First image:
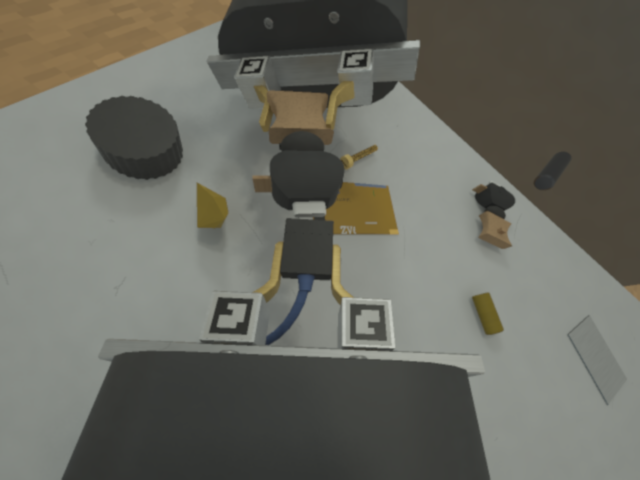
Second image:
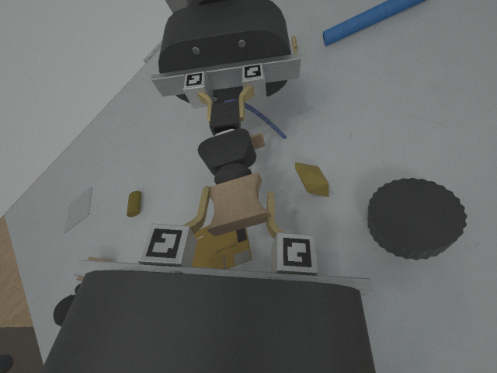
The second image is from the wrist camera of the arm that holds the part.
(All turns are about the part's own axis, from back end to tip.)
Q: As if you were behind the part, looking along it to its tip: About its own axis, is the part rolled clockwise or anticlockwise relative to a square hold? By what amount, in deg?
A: 17.2 deg anticlockwise
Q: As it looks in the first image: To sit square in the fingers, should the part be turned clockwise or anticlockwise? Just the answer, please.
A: anticlockwise
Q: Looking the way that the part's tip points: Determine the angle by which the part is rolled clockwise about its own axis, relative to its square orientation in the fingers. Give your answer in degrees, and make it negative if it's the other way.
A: -17.2
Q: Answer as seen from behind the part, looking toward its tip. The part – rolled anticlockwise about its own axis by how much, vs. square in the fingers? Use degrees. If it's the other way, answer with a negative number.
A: 17.2
